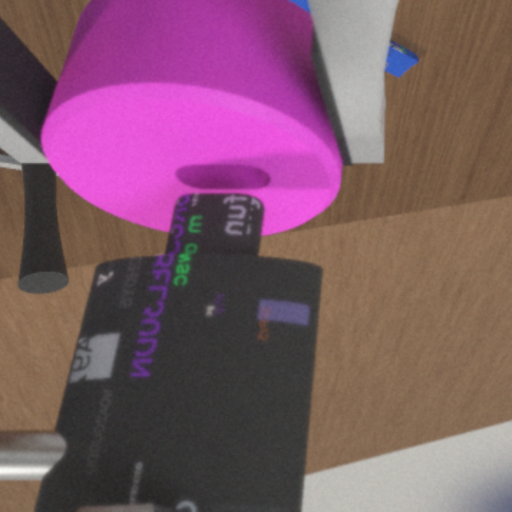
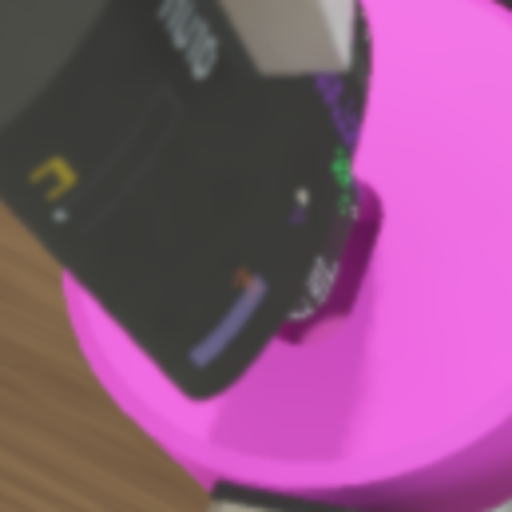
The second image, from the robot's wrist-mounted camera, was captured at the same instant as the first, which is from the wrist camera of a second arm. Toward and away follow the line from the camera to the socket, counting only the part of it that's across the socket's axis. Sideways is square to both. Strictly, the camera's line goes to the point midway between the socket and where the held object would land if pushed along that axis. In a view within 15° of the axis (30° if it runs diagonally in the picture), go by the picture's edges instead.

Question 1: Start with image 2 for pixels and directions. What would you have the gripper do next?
It's lined up and straight, so push it straight in.
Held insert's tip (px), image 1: (220, 203)
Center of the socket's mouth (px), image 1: (223, 177)
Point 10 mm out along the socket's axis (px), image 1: (214, 227)
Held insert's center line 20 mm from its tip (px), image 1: (202, 311)
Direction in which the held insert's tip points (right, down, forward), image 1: [0.00, -0.85, 0.52]
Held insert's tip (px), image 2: (306, 241)
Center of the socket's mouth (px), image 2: (322, 258)
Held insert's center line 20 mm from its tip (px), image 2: (254, 157)
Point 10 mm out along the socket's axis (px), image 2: (298, 220)
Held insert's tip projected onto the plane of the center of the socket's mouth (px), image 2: (317, 260)
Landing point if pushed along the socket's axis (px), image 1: (225, 178)
